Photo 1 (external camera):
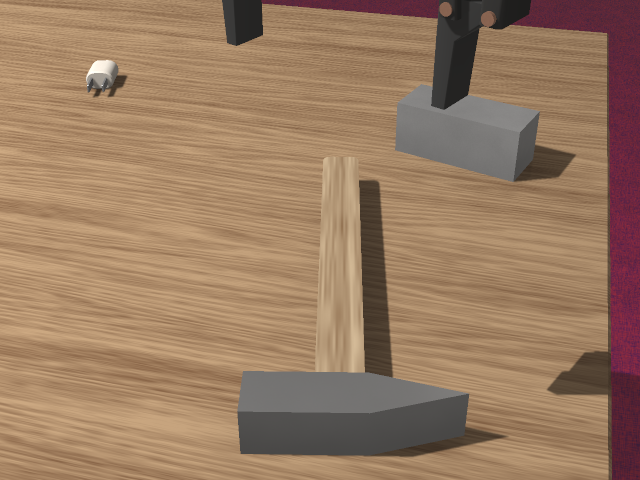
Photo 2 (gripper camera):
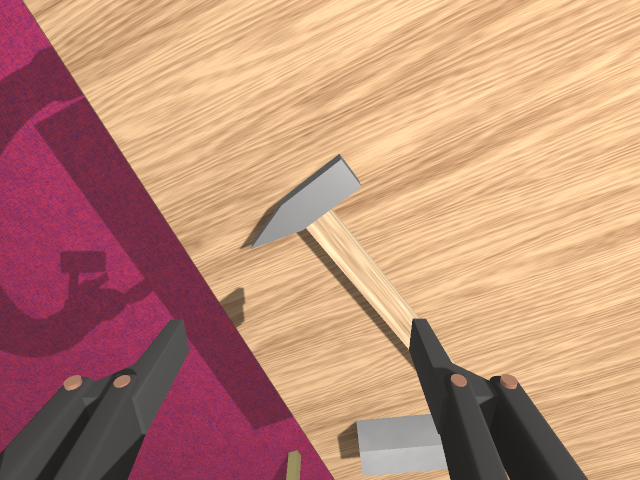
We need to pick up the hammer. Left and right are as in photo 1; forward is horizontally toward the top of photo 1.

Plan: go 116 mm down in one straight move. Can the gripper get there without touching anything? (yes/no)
yes
